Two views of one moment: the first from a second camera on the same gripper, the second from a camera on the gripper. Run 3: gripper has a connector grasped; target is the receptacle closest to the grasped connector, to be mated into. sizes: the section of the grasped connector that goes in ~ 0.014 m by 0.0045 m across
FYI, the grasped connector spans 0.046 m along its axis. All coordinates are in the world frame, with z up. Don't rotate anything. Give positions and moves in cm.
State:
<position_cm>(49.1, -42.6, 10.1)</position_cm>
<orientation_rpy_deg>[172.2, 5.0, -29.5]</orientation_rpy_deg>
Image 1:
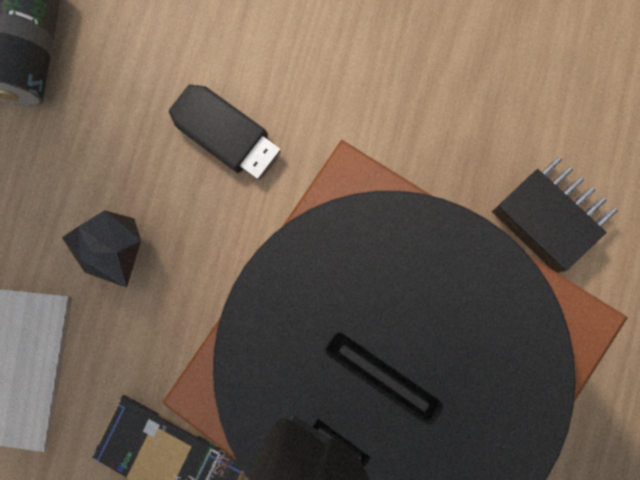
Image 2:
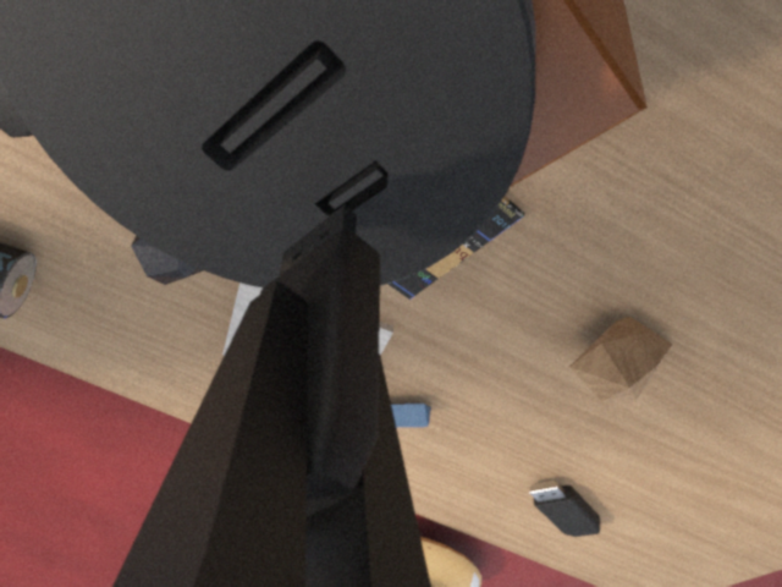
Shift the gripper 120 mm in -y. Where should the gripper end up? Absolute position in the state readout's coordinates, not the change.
(49.1, -54.6, 10.1)
